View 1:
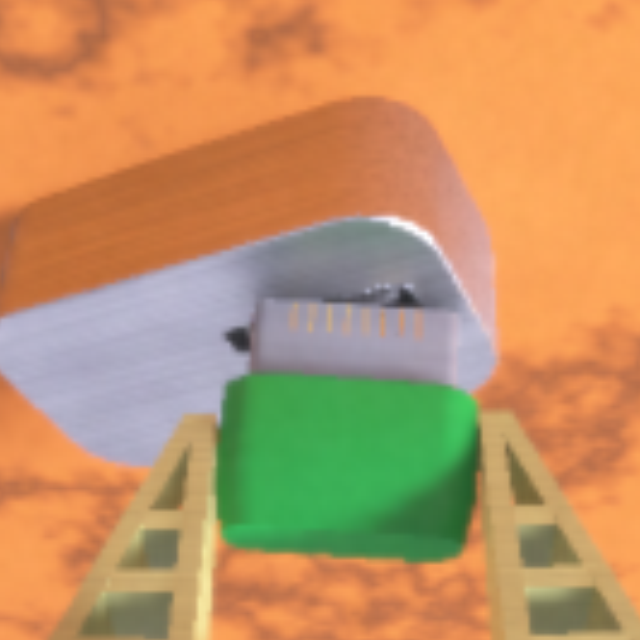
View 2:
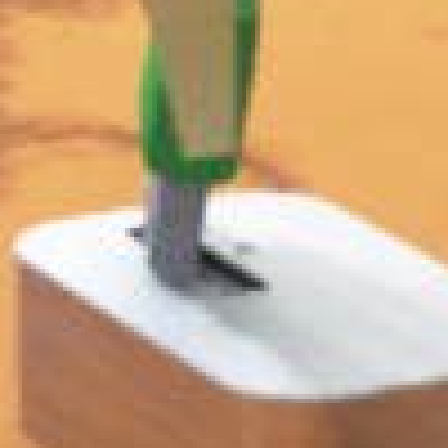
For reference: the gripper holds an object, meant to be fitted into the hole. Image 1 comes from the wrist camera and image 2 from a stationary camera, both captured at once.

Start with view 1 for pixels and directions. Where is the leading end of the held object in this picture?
(356, 313)

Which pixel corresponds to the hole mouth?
(319, 321)

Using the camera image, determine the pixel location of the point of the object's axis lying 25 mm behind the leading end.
(343, 522)

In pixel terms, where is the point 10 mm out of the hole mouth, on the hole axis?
(316, 392)

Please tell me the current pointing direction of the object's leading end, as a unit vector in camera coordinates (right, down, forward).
[0.07, -0.88, 0.47]

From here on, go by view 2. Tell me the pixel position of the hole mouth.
(195, 258)

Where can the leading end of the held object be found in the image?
(167, 238)

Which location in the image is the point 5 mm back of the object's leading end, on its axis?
(176, 191)

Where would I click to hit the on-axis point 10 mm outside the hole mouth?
(196, 162)

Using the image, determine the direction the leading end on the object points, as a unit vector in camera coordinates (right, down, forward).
[-0.19, 0.91, 0.36]

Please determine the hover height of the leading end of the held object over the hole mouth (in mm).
0.8 mm

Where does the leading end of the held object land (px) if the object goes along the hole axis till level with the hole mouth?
(167, 246)

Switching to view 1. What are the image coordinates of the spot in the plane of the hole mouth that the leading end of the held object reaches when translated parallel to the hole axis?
(356, 308)

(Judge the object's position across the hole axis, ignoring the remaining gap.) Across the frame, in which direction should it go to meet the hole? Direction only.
left

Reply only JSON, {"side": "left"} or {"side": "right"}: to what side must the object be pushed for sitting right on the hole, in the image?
{"side": "left"}

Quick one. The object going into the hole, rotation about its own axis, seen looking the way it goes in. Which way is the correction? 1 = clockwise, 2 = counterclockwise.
2

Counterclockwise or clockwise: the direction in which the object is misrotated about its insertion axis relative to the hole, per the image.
clockwise

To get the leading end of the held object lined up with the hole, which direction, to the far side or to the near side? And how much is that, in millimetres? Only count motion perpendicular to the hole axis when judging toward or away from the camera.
far side, 2.6 mm

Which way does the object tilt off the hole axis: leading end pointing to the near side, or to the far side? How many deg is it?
near side, 10°

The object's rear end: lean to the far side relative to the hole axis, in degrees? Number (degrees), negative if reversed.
+10

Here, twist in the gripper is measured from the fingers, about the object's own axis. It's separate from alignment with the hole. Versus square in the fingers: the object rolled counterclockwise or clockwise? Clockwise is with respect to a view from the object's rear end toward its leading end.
clockwise

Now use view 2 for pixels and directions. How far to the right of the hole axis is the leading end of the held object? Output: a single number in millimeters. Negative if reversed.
-2.8

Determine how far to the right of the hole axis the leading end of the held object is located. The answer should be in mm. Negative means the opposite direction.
-2.8
